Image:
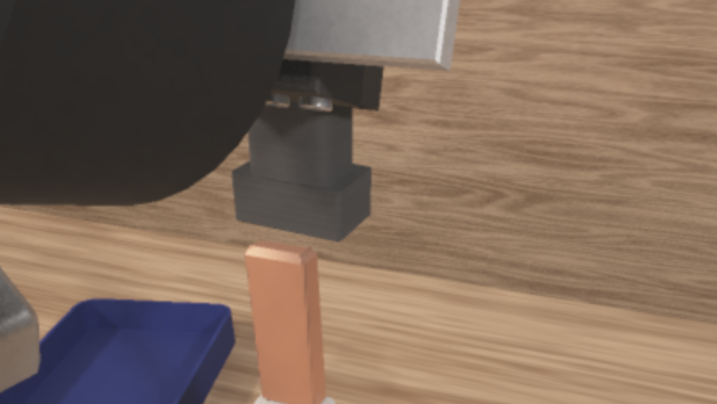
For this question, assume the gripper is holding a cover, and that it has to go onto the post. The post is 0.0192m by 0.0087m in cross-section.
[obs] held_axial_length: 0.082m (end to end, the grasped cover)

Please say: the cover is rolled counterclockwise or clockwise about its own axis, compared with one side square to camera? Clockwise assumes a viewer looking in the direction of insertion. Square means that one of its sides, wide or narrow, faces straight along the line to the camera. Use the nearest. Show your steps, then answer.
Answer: Across its bottom, its midline runs from (253, 207) to (356, 228)
Square to the camera, that would run from (245, 218) to (362, 216)
So it's rolled about 29° clockwise
=> Clockwise
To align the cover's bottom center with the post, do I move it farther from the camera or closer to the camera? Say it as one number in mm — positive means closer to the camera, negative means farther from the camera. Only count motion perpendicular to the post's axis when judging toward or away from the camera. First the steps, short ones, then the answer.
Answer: Bottom at (304, 217), post at (280, 246)
Gap along the axis ≈ 11.6 mm
Pushed straight on, it lands at (307, 258)
Its miss has a component of 13.4 px closer to the camera
Scale that way ≈ 1.49 px/mm
Offset = 13.4 / 1.49 = 9.0 mm
=> -9.0
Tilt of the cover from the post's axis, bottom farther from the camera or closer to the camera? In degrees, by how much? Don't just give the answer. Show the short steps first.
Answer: If it were straight, the cover would be seen about 69° from end-on
It's seen about 67° from end-on
Its upper end leans 69 - 67 = 2° closer to the camera, so its bottom points farther from the camera
=> Farther, 2°
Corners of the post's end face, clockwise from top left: (248, 246), (259, 238), (311, 247), (301, 255)
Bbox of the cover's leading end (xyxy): [233, 194, 372, 243]
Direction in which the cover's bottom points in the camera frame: [-0.02, 0.80, 0.59]
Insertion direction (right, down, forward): [0.01, 0.83, 0.56]
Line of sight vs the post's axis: 67°
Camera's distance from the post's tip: 20.9 cm
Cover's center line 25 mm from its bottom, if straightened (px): (296, 117)
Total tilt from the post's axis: 3°
